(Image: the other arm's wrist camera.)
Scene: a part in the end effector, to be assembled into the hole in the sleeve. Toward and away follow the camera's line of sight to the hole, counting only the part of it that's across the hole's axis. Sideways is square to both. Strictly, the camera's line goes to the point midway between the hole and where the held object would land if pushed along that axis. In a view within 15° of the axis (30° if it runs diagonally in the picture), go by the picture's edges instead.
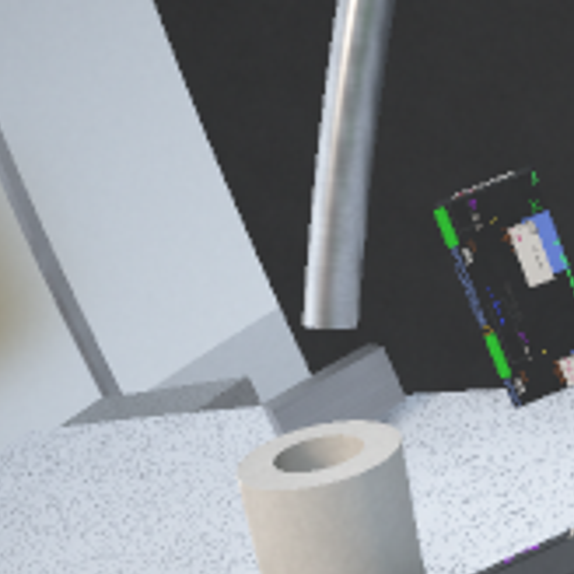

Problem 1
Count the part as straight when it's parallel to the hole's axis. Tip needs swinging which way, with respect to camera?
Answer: Away from the camera.

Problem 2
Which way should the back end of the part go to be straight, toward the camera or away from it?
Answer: Toward the camera, by 3.8°.

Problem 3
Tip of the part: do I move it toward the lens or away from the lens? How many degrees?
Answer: Away from the lens, 3.8°

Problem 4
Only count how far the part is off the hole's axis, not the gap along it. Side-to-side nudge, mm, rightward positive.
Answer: -3.2 mm

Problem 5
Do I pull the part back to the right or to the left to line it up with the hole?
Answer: left

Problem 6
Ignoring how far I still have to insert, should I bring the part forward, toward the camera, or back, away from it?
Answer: I should bring it forward.

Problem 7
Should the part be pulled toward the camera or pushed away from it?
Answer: pulled

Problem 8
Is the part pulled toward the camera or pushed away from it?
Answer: pushed

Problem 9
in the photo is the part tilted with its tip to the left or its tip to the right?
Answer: left

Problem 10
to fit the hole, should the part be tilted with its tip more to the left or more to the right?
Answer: right

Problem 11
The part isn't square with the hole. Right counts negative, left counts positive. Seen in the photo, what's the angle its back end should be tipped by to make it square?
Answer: 12.7°
